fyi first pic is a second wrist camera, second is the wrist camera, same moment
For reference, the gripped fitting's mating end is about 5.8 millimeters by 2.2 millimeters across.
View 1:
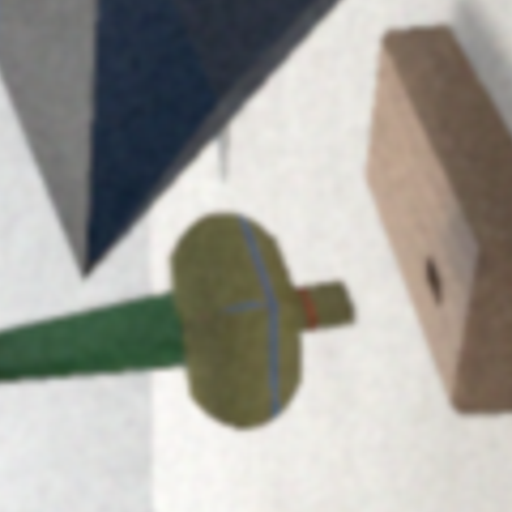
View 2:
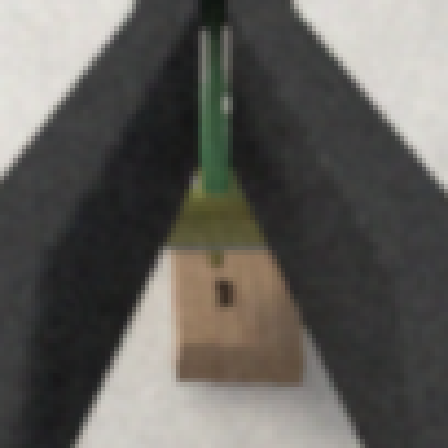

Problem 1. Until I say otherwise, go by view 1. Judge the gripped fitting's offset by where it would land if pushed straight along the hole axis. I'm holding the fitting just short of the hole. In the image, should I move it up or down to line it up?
up
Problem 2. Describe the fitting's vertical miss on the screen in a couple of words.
Too far down
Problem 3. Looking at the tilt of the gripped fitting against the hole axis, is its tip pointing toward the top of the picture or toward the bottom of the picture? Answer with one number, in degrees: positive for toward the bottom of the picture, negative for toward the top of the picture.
-6
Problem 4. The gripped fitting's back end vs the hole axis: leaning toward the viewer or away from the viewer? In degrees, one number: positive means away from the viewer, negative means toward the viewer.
-1
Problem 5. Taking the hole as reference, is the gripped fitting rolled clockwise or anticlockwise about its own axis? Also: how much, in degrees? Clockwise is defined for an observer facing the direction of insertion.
Can't tell exactly from this view: somewhere between 28 degrees clockwise and 2 degrees anticlockwise. I'd look again from closer, or from another side.
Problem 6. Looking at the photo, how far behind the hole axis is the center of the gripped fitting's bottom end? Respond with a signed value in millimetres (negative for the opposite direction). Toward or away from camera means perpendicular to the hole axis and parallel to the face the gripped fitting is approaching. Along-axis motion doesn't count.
1
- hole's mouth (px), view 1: (434, 280)
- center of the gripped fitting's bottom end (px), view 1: (349, 301)
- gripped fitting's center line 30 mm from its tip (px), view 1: (23, 352)
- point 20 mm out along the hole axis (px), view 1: (205, 292)
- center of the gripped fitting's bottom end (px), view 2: (216, 254)
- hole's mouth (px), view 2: (225, 293)
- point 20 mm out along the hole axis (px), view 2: (236, 181)
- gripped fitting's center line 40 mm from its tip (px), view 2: (213, 22)
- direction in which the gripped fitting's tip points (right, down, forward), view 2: [0.05, 0.84, 0.55]
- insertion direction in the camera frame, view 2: [-0.03, 0.87, 0.48]
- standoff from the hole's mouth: 7 mm
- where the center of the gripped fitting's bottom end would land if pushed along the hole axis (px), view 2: (212, 293)
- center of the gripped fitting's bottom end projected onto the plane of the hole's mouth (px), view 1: (431, 297)
